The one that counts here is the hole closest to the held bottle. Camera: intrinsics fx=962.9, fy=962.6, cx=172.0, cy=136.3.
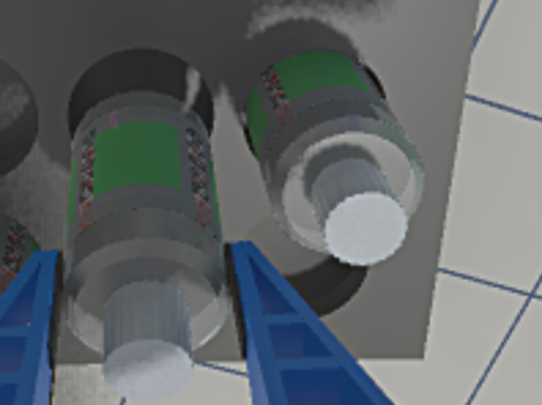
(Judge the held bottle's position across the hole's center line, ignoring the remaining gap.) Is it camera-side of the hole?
No.

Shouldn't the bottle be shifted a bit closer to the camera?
Yes

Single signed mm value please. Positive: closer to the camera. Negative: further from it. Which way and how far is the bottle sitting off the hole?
-3.7

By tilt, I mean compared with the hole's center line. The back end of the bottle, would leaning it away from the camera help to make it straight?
No

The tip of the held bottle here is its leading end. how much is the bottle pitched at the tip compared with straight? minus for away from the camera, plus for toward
+9°

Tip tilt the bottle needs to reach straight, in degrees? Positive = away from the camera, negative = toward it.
+9°
